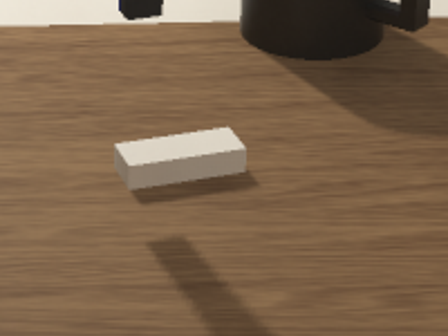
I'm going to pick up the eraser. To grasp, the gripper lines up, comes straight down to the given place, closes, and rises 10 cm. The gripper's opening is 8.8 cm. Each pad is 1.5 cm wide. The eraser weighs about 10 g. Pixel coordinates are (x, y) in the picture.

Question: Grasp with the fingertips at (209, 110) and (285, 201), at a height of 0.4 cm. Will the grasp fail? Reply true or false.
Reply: false
